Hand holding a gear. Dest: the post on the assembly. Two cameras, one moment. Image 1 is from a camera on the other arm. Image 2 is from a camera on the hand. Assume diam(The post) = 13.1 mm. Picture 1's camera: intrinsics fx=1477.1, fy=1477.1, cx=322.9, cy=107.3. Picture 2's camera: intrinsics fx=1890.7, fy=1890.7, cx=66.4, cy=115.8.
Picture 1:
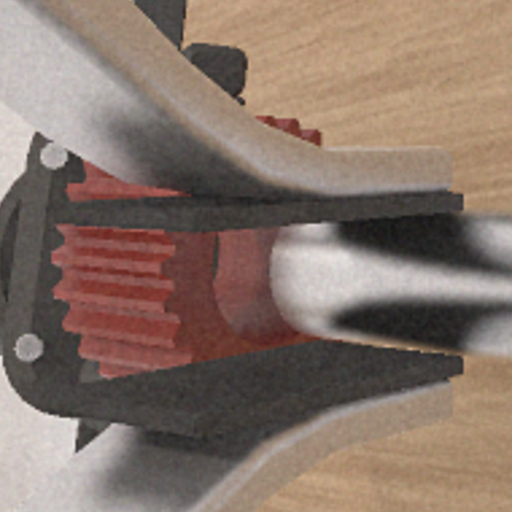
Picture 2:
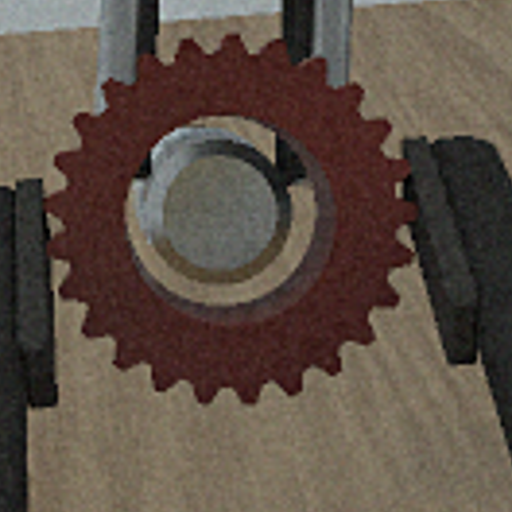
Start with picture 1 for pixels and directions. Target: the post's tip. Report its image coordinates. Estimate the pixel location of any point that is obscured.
(307, 266)

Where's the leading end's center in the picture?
(273, 262)

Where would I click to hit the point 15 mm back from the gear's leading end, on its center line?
(173, 253)

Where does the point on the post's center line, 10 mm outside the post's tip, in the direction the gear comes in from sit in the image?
(236, 259)

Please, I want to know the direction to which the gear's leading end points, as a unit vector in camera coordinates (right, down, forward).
[0.73, -0.01, -0.69]

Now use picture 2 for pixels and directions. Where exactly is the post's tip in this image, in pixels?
(219, 213)

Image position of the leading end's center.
(220, 210)

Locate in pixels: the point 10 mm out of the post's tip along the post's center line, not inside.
(224, 218)

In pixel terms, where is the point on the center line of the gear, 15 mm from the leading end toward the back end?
(229, 218)

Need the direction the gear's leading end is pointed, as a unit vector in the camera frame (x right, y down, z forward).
[0.04, 0.01, 1.00]

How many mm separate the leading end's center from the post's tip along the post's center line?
4.2 mm

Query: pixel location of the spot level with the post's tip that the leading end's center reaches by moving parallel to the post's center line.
(218, 208)

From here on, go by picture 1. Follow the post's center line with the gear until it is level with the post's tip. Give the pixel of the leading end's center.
(304, 265)
